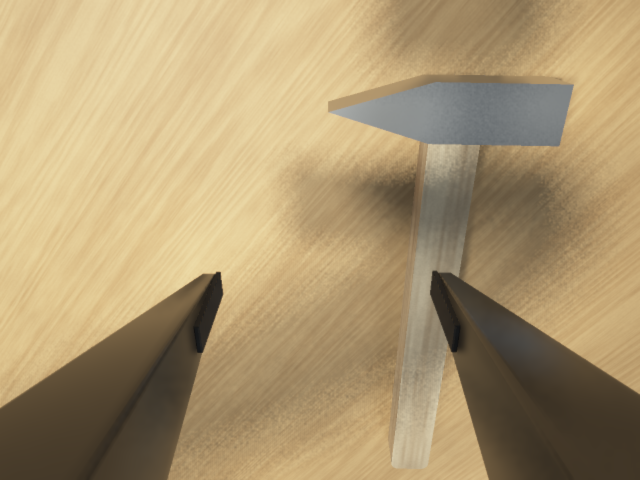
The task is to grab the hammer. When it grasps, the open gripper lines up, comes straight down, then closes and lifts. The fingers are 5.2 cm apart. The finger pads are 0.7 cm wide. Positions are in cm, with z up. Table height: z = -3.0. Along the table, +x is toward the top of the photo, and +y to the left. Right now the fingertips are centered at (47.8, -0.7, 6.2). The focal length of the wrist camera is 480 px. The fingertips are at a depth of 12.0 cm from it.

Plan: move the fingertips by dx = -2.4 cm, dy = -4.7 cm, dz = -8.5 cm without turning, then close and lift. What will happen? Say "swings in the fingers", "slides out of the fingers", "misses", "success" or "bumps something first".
success
